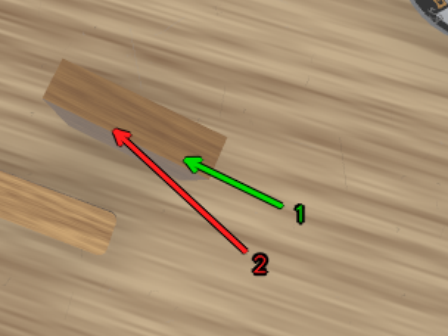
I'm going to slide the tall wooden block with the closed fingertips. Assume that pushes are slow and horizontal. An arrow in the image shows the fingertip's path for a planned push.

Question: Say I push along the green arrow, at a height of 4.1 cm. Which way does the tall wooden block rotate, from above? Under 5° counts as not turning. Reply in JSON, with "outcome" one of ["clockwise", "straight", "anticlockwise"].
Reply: {"outcome": "straight"}
